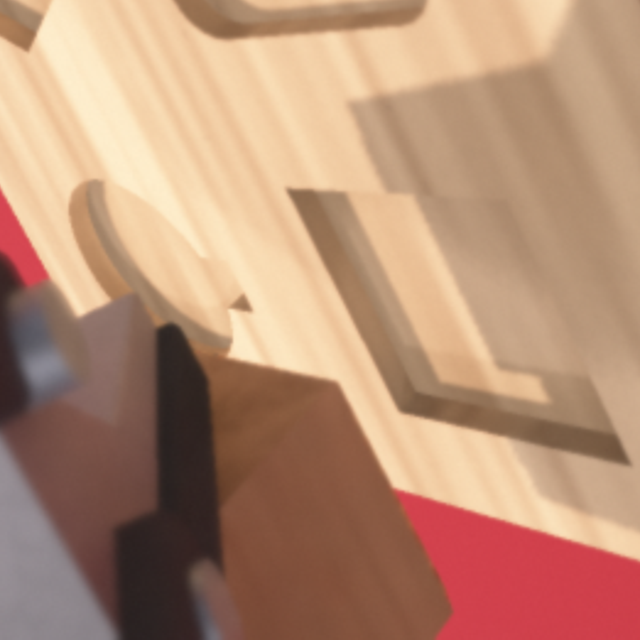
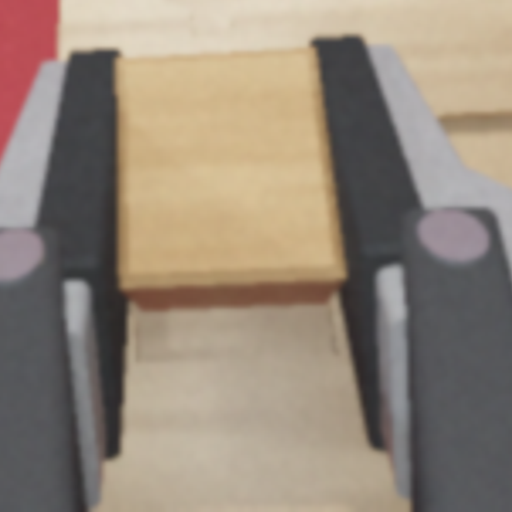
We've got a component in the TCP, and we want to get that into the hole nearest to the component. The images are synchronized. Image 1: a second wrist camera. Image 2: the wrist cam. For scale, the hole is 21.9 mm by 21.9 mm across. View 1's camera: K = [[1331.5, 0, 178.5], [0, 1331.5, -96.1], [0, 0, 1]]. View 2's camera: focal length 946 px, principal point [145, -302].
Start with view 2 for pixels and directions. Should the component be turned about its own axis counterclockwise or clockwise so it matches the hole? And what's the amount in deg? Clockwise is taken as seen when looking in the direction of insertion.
0.0°

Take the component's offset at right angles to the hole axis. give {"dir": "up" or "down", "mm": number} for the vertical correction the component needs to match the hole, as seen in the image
{"dir": "down", "mm": 1.4}
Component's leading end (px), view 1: [304, 460]
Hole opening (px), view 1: [447, 318]
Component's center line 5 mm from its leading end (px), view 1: [258, 514]
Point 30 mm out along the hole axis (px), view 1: [174, 638]
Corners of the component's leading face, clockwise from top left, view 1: [178, 346], [338, 381], [445, 587], [276, 526]
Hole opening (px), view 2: [227, 244]
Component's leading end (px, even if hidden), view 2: [226, 206]
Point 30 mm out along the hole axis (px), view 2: [224, 194]
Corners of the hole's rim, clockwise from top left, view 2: [131, 146], [310, 137], [337, 355], [135, 363]
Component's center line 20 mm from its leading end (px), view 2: [223, 164]
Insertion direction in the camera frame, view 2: [0.08, 0.61, 0.79]
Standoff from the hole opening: 15.4 mm
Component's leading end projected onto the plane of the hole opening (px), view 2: [228, 230]
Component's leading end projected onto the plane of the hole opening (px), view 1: [431, 314]

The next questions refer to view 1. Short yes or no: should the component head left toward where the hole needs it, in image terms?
No

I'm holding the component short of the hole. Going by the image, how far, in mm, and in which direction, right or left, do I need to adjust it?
1.0 mm, right
